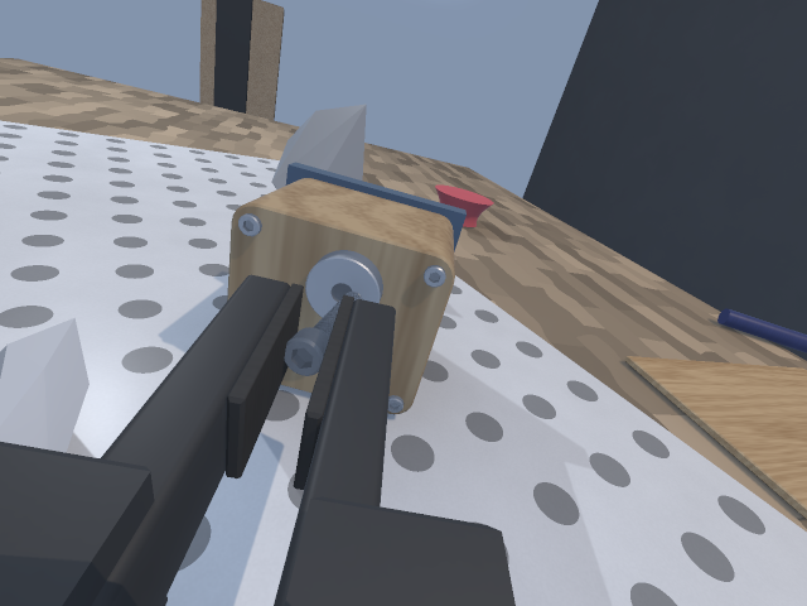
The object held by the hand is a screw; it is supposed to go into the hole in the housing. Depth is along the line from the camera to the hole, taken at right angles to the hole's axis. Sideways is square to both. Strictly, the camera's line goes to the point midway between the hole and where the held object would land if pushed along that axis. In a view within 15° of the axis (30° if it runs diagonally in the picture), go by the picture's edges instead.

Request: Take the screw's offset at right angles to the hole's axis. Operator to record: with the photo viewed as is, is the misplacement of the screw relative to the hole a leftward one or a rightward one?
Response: Rightward

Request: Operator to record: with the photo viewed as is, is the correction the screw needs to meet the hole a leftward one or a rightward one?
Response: Leftward

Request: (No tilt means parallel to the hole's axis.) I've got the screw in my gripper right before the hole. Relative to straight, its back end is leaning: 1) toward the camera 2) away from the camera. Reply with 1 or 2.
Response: 1

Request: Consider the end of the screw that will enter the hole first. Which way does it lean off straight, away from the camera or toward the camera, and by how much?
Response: Away from the camera, 2°

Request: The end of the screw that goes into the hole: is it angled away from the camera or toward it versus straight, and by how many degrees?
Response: Away from the camera, 2°

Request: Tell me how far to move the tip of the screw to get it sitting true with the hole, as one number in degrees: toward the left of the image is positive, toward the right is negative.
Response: 7°

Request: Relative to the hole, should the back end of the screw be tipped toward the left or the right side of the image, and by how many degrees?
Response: Toward the right side, 7 degrees

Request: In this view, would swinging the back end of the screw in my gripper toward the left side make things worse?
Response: Yes
